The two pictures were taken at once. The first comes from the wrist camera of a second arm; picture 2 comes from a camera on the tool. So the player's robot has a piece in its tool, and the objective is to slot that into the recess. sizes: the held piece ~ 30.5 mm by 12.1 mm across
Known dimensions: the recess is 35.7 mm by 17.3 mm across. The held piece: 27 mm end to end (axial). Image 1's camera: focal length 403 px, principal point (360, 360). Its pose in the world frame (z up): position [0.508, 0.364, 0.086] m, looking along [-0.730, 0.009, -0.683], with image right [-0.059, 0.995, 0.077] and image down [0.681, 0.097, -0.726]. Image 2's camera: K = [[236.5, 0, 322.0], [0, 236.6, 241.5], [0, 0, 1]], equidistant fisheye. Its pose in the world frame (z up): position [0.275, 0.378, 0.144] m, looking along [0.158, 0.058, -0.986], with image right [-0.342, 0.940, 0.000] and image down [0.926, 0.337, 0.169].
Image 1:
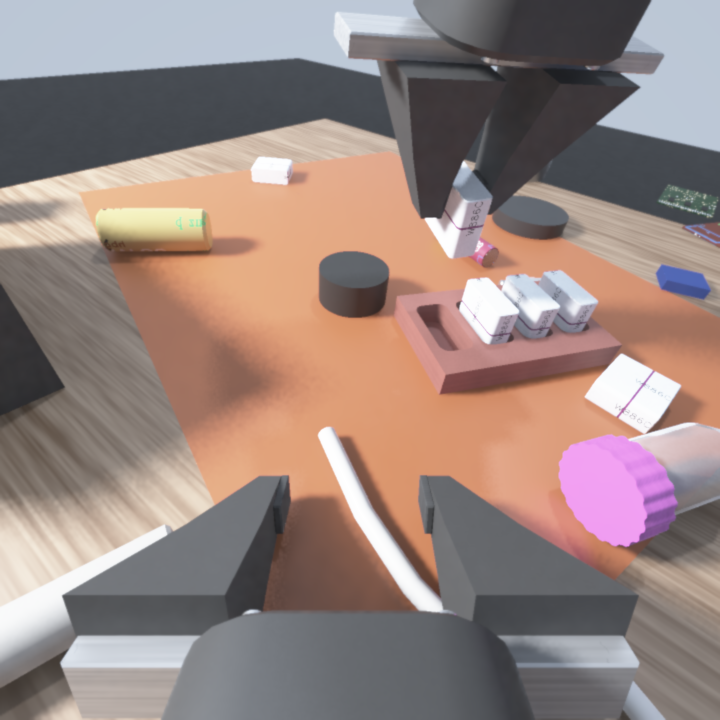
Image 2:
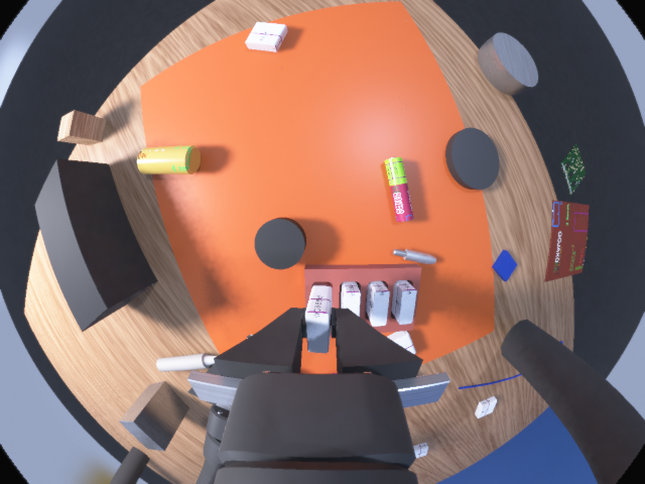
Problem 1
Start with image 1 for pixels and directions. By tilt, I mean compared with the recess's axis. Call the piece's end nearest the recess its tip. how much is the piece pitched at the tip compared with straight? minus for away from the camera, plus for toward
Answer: -11.1°

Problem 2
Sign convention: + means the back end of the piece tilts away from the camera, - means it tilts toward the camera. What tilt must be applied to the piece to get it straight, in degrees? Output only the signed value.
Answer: +11.1

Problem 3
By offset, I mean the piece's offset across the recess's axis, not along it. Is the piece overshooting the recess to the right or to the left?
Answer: left

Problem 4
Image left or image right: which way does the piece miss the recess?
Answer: Image left

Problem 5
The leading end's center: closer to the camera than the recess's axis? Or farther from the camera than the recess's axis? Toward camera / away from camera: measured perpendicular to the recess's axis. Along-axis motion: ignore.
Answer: farther

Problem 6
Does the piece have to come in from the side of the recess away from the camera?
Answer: Yes

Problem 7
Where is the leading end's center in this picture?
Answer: (448, 235)

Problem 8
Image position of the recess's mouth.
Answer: (443, 325)

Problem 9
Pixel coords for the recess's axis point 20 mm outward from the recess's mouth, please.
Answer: (453, 291)

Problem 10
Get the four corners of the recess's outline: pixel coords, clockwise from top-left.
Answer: (413, 306), (443, 302), (476, 347), (443, 352)

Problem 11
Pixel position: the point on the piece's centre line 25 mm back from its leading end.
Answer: (461, 183)

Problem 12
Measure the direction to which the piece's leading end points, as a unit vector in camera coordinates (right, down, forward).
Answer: [-0.03, 0.59, 0.81]

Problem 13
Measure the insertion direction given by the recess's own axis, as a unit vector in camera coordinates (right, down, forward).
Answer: [-0.08, 0.73, 0.68]

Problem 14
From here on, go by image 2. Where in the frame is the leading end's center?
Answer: (322, 306)

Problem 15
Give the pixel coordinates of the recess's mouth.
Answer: (322, 302)

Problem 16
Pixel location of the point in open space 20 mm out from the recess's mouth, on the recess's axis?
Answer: (322, 313)

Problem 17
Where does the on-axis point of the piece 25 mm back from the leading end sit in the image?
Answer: (317, 331)

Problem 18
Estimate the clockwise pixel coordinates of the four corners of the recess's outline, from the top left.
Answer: (311, 281), (333, 281), (332, 321), (311, 321)

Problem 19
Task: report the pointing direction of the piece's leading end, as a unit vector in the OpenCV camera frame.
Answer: [0.10, -0.33, 0.94]

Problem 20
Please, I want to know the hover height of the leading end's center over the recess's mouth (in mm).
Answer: 39.5 mm

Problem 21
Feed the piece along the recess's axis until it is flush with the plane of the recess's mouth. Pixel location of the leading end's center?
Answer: (322, 285)

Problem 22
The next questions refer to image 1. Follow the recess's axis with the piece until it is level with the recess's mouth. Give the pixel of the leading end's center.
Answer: (431, 307)
